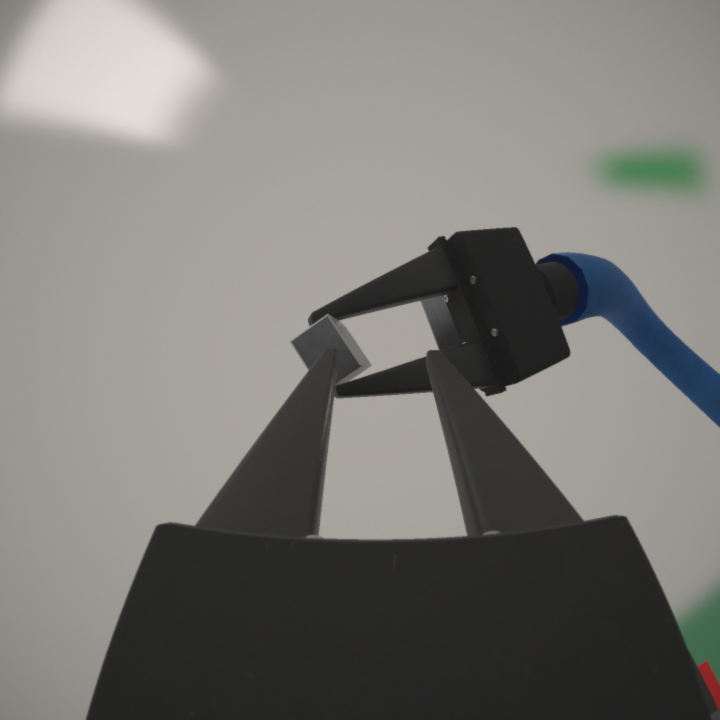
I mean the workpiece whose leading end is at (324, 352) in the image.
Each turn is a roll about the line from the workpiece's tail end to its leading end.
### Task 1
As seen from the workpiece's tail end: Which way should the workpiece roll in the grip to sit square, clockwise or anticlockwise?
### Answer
Anticlockwise
